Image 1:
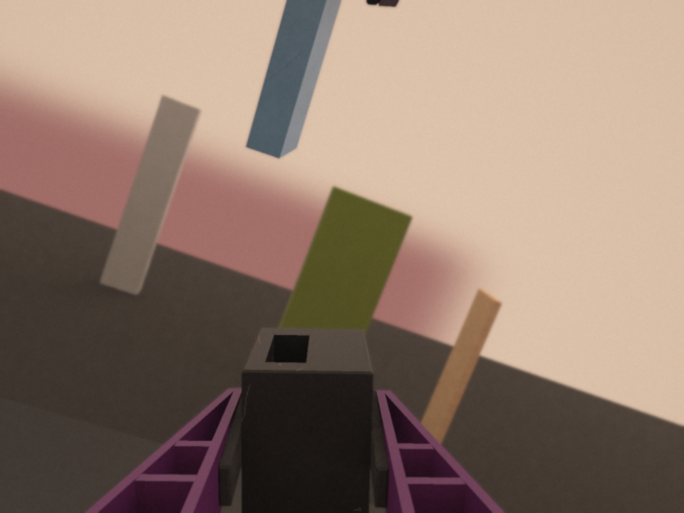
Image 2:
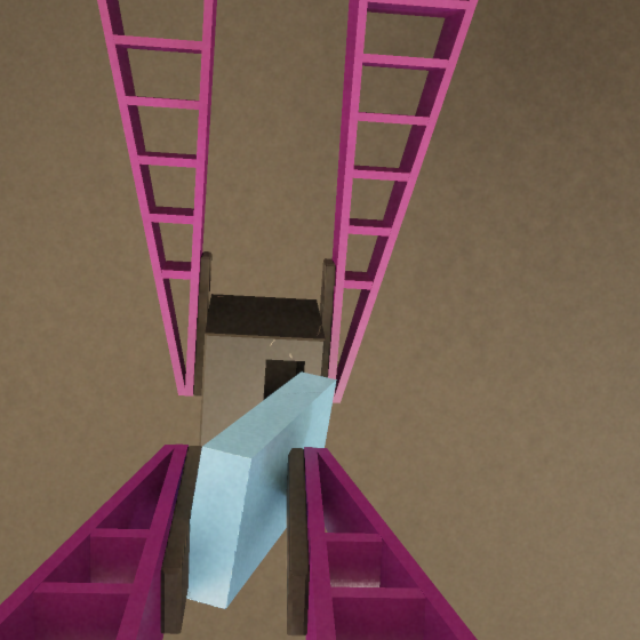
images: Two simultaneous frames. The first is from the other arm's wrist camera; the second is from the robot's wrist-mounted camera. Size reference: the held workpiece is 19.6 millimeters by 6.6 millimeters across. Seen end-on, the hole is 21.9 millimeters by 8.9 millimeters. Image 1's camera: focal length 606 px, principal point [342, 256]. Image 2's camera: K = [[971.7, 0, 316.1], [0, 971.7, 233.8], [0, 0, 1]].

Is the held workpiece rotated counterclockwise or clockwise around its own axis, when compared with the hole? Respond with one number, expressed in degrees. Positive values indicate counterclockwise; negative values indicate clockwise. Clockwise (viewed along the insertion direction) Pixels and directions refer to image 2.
-5

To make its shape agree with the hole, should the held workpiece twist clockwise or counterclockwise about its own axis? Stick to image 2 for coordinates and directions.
Counterclockwise

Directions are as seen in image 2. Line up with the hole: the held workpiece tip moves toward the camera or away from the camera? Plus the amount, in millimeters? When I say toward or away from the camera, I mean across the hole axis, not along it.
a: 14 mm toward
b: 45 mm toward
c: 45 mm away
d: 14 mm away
d

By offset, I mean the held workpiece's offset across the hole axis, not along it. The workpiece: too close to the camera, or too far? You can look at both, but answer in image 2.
Too close

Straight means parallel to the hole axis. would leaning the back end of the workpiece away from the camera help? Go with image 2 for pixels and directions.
yes

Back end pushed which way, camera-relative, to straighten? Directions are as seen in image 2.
Away from the camera.

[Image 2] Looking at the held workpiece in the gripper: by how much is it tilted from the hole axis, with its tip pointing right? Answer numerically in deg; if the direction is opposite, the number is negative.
15

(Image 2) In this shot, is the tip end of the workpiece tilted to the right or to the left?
It's tilted to the right.

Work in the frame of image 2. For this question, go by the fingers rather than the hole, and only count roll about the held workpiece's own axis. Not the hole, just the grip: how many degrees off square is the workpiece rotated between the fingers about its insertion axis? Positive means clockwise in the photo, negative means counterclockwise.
8°

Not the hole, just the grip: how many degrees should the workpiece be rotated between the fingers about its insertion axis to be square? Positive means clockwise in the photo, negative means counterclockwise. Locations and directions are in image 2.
-8°

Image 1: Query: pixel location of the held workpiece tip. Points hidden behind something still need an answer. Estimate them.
[273, 148]

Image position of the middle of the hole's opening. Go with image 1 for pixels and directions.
[289, 347]

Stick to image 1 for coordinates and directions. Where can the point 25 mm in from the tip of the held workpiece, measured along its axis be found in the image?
[310, 19]

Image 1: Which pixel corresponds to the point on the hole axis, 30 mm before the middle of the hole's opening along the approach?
[290, 218]

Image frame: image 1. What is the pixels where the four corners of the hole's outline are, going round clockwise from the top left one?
[274, 334], [309, 335], [306, 362], [264, 362]

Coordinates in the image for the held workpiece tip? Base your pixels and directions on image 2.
[309, 428]

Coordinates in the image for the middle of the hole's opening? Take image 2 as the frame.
[282, 405]

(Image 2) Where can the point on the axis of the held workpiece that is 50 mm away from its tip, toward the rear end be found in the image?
[223, 517]

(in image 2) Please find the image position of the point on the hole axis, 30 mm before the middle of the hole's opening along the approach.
[286, 464]

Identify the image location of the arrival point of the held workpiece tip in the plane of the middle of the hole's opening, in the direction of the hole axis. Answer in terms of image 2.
[298, 346]

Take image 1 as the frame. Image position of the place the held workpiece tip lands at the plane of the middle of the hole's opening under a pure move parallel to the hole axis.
[271, 367]

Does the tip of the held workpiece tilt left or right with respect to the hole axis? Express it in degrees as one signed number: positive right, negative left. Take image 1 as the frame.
-16

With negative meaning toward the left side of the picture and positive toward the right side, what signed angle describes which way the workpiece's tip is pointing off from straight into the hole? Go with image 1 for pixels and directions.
-16°
